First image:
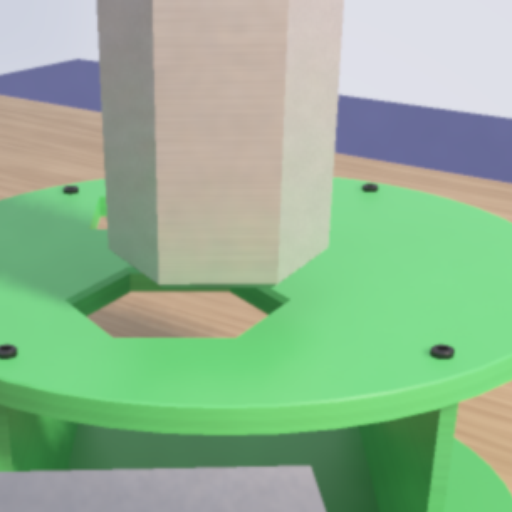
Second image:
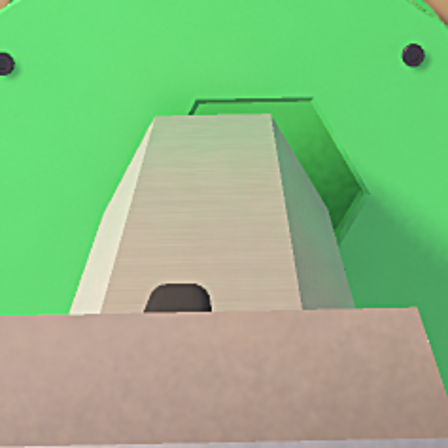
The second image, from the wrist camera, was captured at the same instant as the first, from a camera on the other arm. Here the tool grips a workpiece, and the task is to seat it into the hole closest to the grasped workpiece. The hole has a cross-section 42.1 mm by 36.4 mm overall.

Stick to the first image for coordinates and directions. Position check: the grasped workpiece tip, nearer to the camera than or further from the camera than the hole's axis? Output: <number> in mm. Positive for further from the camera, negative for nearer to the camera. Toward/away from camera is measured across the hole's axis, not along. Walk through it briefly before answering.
The first image: tip at (217, 253), hole at (177, 299)
The second image: tip at (215, 210), hole at (256, 196)
Let g be the gap along the axis, d the offset away from the first image's camera, and s the offset to the right in the first image
s ≈ 7.8 mm
In the first image it looks 8.5 mm out along the axis: 0.93 g + 0.36 d - 0.01 s = 8.5
In the second image it looks 1.9 mm out along the axis: 0.29 g + 0.96 d - 0.03 s = 1.9
Solving: g = 9.5 mm, d = -0.6 mm
=> -0.6

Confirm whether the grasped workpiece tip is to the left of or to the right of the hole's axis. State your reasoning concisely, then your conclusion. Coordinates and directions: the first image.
Tip at (217, 253), hole at (177, 299)
Gap along the axis ≈ 9.4 mm
Pushed straight in, it lands at (217, 300)
Its miss has a component of 40.0 px to the right
Scale that way ≈ 5.12 px/mm
Offset = 40.0 / 5.12 = 7.8 mm
=> right

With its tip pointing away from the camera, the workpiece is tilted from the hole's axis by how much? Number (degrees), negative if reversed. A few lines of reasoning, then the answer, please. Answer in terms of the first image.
Tip at (217, 253)
30 mm back along its center line: (219, 90)
If it were straight, that would be at (219, 89)
The difference has a component of 1.0 px nearer to the camera
At about 1.13 px/mm, that's 1.0 / 1.13 = 0.9 mm
Its rear end leans asin(0.9 / 30) = 2° that way, so its tip points further from the camera
=> 2

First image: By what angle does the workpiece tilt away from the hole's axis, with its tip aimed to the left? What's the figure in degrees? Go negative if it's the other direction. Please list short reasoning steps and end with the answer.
Tip at (217, 253)
30 mm back along its center line: (219, 90)
If it were straight, that would be at (219, 89)
The difference has a component of 0.5 px to the left
At about 5.68 px/mm, that's 0.5 / 5.68 = 0.1 mm
Its rear end leans asin(0.1 / 30) = 0° that way
=> 0
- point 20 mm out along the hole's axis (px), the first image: (176, 198)
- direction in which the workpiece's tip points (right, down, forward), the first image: [0.02, 0.84, 0.54]
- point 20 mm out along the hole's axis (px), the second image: (258, 229)
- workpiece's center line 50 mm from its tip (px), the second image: (212, 300)
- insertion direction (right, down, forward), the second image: [-0.01, -0.40, 0.91]
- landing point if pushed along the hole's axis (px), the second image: (216, 195)

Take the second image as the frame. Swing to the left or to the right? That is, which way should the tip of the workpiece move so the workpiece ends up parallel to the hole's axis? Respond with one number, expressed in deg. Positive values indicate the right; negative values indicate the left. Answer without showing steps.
0
